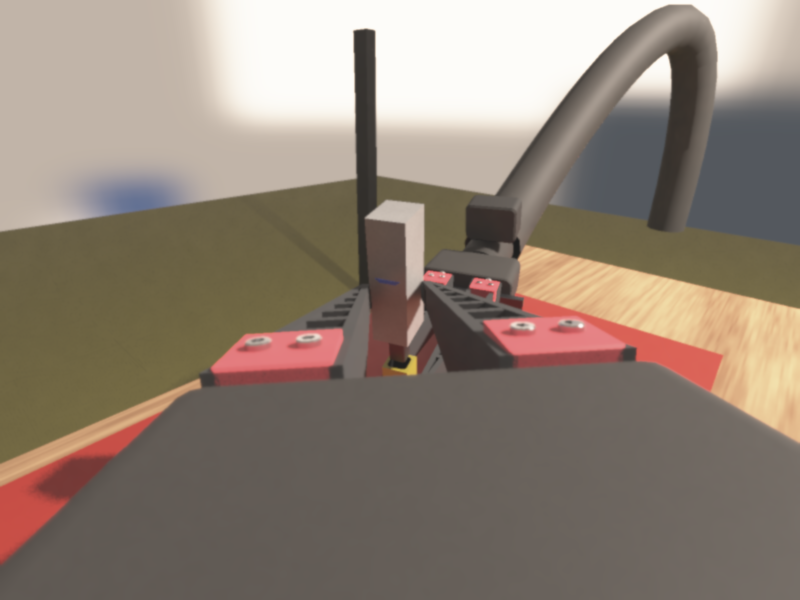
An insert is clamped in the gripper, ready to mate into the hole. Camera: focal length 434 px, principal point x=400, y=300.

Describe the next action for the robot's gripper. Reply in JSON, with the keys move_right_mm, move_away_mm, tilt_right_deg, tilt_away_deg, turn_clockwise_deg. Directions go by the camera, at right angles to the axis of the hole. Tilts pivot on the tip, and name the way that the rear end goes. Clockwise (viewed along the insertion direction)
{"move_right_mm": -0.2, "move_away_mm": -0.5, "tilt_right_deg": 0, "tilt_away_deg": 0, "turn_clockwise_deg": 0}
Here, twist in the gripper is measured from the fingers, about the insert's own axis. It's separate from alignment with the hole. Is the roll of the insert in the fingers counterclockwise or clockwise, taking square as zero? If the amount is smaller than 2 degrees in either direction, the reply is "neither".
Clockwise
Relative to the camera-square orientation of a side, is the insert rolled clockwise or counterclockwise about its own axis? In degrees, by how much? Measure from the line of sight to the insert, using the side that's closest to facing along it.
22.5 degrees clockwise
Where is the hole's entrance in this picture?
x=399, y=361
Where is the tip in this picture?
x=399, y=356
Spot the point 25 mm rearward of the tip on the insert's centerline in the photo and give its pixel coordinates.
x=398, y=310
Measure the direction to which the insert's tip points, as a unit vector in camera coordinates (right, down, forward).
[0.02, 0.85, 0.53]
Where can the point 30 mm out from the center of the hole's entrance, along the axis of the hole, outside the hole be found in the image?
x=397, y=307
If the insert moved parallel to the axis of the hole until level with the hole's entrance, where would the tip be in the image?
x=399, y=361
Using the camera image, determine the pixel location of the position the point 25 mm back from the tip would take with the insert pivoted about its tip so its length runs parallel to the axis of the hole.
x=398, y=310
